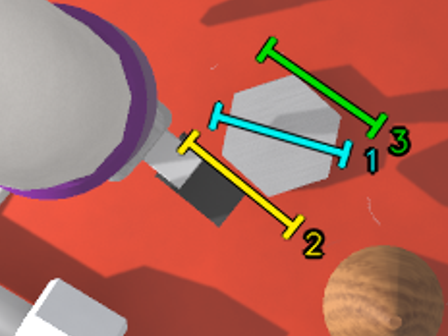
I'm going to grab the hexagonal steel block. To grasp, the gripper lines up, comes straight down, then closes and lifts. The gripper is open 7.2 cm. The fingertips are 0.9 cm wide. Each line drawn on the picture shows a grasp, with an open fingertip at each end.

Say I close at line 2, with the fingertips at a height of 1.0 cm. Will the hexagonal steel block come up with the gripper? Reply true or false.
false
